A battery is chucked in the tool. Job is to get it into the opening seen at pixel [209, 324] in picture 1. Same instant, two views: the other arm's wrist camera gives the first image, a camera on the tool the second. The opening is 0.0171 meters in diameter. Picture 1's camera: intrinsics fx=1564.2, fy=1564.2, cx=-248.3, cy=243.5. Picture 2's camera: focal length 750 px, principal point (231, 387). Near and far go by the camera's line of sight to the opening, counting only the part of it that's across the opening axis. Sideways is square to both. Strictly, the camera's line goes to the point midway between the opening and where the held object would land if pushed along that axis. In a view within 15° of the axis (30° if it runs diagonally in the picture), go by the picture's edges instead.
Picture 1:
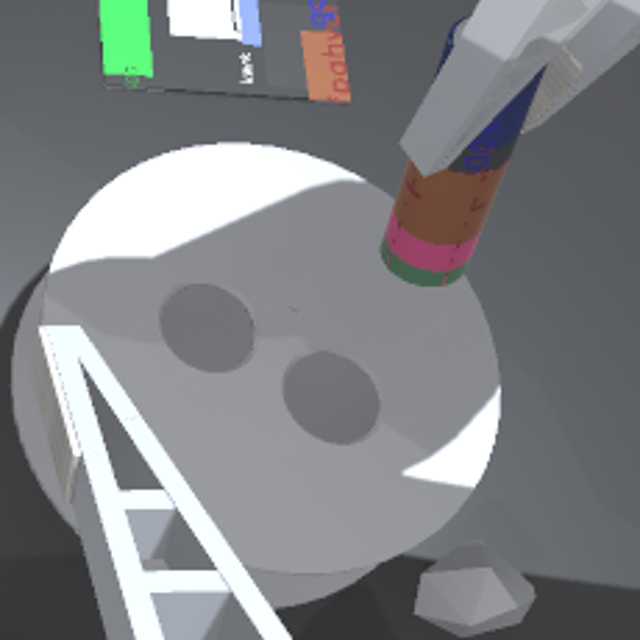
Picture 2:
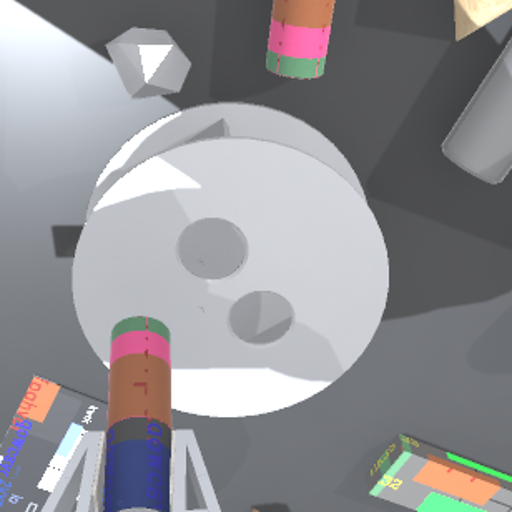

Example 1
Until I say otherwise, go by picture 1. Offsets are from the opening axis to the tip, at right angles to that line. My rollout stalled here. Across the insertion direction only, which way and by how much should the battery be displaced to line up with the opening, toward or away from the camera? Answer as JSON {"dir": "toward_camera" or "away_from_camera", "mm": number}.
{"dir": "toward_camera", "mm": 26.2}

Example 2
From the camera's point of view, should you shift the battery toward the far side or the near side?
The near side

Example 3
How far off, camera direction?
26.2 mm too far from the camera.

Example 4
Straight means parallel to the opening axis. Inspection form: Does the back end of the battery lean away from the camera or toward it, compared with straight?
The back end leans 4° away from the camera.

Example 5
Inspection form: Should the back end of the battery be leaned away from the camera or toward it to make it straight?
The back end should be leaned 4° toward the camera.

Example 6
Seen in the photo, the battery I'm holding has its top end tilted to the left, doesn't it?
Yes

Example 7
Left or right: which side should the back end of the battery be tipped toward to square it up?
Right

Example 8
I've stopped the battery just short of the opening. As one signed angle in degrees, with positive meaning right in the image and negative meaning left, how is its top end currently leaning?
-17°

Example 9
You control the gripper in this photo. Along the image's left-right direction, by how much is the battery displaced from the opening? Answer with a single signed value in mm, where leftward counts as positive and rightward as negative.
-18.6 mm
